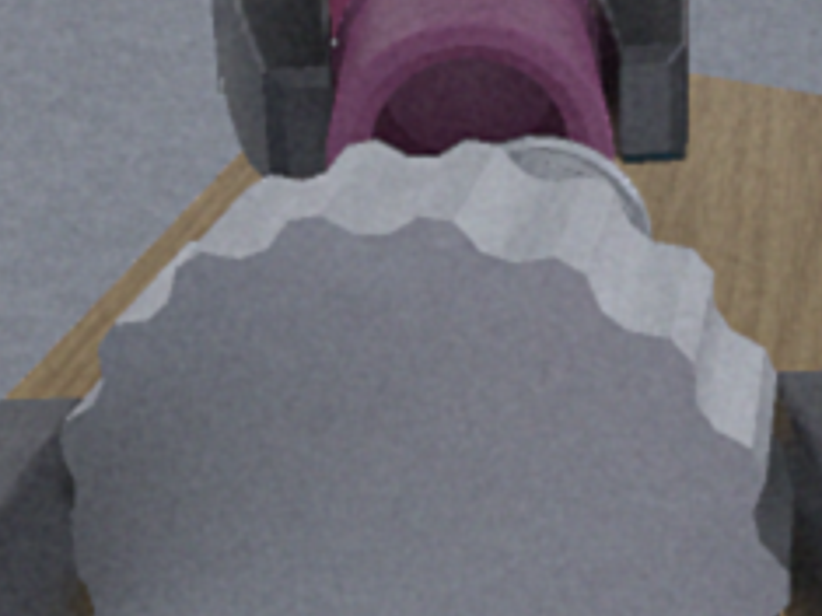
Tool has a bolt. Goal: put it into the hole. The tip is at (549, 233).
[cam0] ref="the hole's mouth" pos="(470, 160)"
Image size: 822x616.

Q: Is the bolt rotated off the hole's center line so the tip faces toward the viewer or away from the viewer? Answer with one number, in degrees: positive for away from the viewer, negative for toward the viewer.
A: 1.3
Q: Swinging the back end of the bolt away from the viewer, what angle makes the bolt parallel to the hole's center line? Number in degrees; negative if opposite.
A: 1.3
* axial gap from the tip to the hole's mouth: 18.5 mm
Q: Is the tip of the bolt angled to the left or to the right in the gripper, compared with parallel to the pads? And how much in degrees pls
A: 12.7 degrees right
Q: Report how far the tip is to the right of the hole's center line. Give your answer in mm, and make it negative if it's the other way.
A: 7.2
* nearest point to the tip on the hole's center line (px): (471, 234)
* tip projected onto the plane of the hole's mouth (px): (540, 160)
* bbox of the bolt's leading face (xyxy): [454, 141, 646, 323]
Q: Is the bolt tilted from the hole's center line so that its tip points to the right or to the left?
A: right
